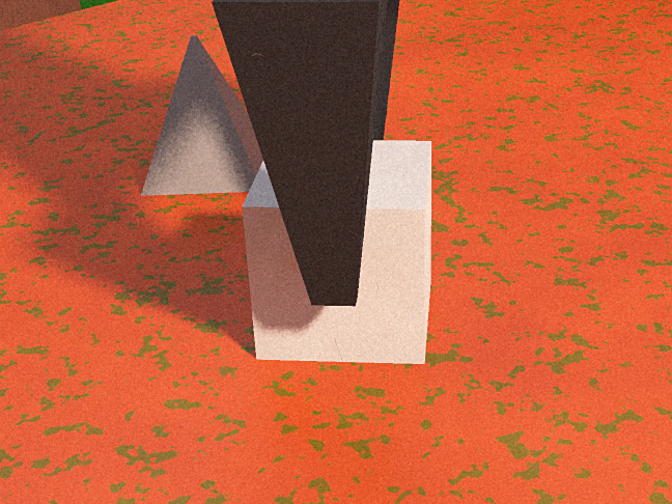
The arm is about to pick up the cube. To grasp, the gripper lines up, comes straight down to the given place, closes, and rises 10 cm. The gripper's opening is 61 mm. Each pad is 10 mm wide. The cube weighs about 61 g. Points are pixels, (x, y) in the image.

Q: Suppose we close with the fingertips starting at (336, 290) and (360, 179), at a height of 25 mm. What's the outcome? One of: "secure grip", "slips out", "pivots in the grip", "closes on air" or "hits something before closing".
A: secure grip
